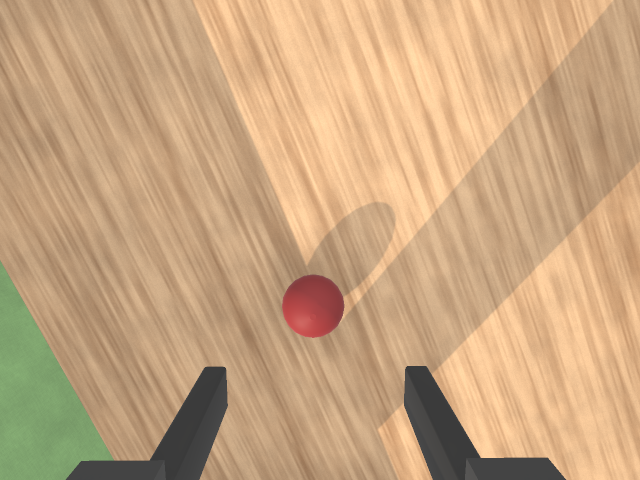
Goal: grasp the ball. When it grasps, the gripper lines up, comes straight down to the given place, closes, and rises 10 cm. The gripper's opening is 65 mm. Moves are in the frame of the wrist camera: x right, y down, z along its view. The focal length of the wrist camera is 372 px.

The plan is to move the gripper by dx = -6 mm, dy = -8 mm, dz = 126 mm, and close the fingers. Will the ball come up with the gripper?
Yes
